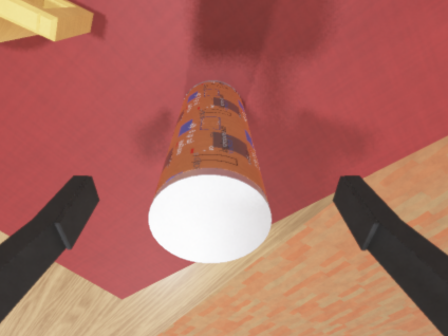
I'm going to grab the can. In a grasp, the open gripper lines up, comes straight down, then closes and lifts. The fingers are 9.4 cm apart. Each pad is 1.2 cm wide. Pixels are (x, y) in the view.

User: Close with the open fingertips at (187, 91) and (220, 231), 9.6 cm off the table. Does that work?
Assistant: Yes.
